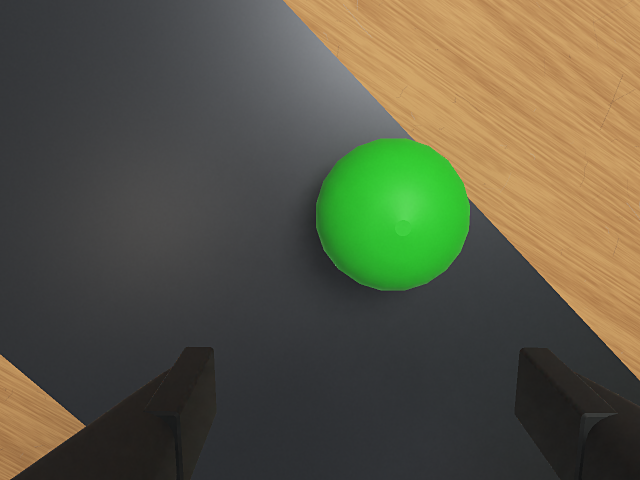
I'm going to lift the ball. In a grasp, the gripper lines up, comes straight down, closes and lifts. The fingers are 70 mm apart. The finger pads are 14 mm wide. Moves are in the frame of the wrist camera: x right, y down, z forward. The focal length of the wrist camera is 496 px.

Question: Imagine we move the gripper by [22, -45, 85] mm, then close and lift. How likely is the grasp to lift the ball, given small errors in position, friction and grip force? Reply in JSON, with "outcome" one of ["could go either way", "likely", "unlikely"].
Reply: {"outcome": "could go either way"}
